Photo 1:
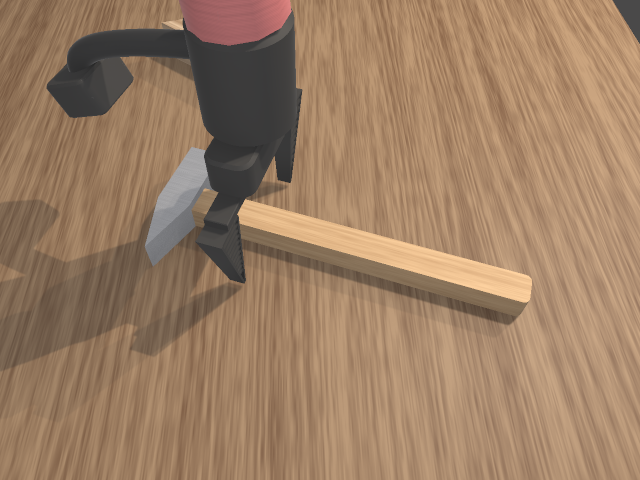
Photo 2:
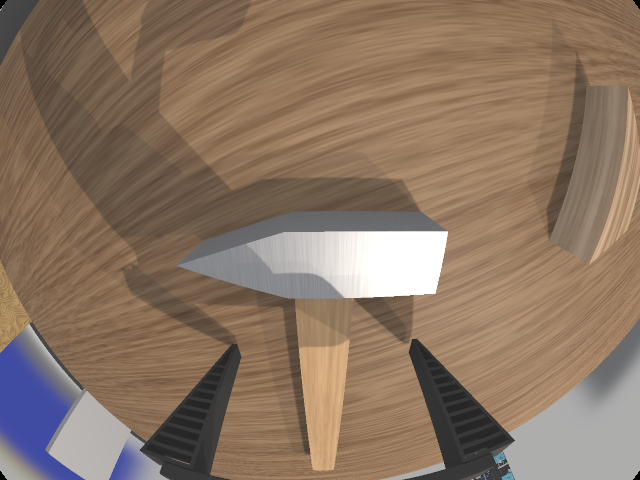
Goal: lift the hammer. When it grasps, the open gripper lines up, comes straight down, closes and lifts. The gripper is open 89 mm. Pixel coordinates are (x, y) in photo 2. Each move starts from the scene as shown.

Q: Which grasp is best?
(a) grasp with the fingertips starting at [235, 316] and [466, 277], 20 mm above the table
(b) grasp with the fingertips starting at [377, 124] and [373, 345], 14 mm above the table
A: (b)

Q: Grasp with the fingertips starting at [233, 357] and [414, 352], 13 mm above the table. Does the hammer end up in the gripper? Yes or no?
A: Yes

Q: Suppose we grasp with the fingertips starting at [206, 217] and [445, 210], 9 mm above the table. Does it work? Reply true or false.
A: false
